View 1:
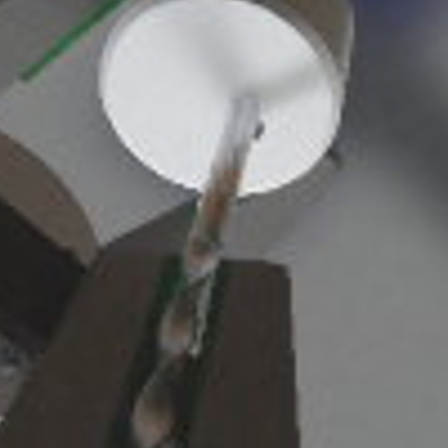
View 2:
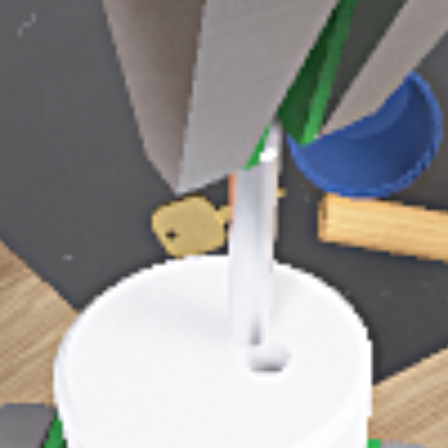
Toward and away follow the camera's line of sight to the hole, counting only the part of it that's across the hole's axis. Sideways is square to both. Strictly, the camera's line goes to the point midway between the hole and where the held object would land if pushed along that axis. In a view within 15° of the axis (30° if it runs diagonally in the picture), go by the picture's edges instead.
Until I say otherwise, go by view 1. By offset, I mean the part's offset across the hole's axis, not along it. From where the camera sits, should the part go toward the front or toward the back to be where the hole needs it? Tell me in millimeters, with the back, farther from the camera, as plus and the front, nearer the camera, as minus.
+3.7 mm
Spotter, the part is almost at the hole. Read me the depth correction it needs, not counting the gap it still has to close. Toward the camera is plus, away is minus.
-3.7 mm
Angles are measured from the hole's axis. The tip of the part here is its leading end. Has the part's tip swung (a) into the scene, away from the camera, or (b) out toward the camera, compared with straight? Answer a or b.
b
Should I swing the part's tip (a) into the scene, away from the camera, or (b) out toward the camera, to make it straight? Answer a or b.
a
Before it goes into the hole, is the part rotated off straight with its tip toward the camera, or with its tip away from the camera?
It's rotated with its tip toward the camera.
